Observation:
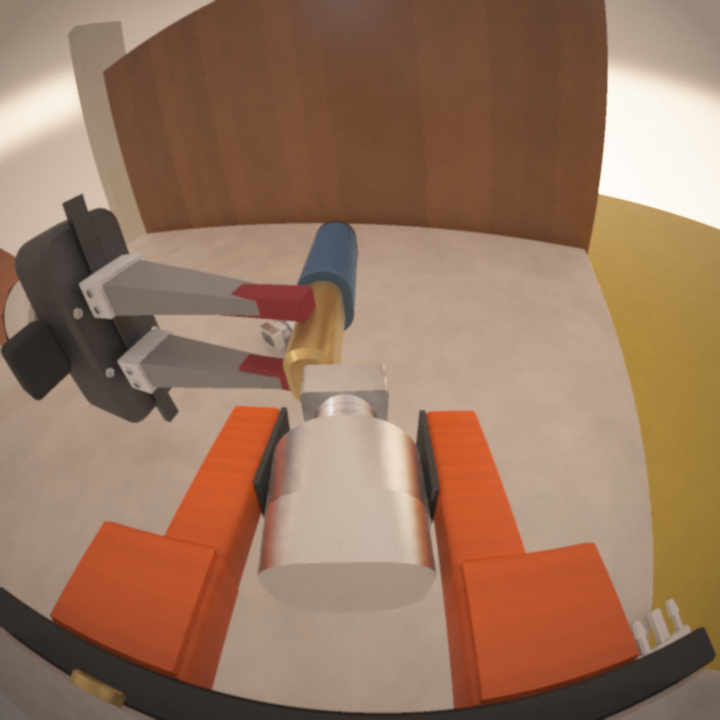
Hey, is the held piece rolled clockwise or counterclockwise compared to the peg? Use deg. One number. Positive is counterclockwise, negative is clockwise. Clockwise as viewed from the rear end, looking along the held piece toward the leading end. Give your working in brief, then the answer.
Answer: Across its leading end, its midline runs from [309, 405] to [383, 402]
Matched to the peg, that would run from [309, 407] to [383, 400]
So it's rolled about 5° clockwise
Answer: -5

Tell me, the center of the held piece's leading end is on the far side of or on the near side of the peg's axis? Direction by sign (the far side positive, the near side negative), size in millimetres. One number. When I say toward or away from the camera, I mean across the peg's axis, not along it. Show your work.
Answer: Leading end at [346, 404], peg at [310, 383]
Gap along the axis ≈ 9.0 mm
Pushed straight on, it lands at [347, 379]
Its miss has a component of 8.3 px to the near side
Scale that way ≈ 2.72 px/mm
Offset = 8.3 / 2.72 = 3.1 mm
Answer: -3.1

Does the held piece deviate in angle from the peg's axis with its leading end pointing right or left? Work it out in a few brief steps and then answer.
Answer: Leading end at [346, 404]
30 mm back along its center line: [347, 512]
If it were straight, that would be at [340, 513]
The difference has a component of 6.9 px right
At about 5.14 px/mm, that's 6.9 / 5.14 = 1.3 mm
Its rear end leans asin(1.3 / 30) = 2° that way, so its leading end points left
Answer: left

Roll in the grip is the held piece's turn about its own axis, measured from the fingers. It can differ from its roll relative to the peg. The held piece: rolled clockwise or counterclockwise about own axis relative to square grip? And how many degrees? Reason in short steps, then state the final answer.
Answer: Across its leading end, its midline runs from [309, 405] to [383, 402]
Square in the fingers, that would run from [309, 405] to [383, 402]
So it's rolled about 0°
Answer: 0°
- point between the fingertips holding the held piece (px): [352, 426]
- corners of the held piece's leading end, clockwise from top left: [302, 364], [385, 361], [382, 436], [314, 438]
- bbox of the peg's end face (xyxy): [289, 358, 330, 406]
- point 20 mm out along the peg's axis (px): [300, 441]
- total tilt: 3°
